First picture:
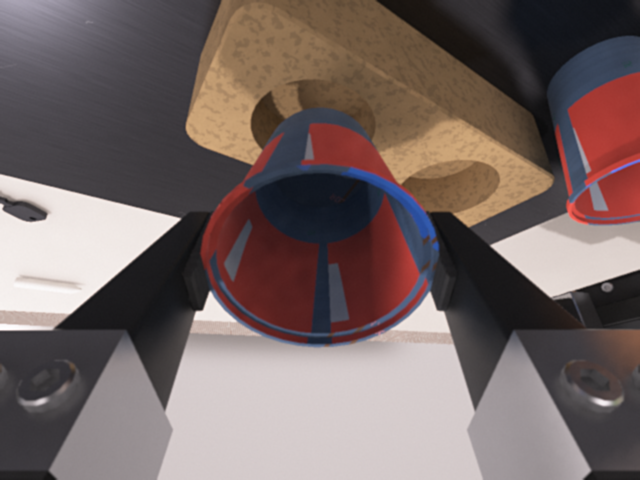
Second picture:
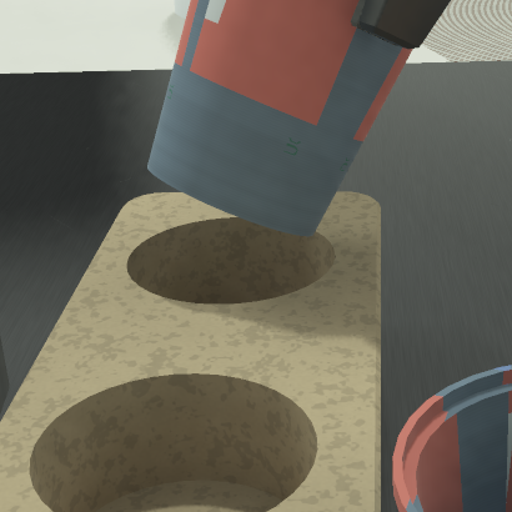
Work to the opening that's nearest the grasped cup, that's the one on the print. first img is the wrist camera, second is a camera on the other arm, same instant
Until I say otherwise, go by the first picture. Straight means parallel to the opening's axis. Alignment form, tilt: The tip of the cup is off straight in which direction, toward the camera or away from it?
The tip is off straight by 27.7° away from the camera.

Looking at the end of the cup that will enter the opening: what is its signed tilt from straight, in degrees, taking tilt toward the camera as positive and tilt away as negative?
-27.7°

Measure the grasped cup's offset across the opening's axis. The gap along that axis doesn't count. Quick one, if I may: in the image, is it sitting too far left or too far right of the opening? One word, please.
right

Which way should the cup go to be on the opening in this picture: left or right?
left
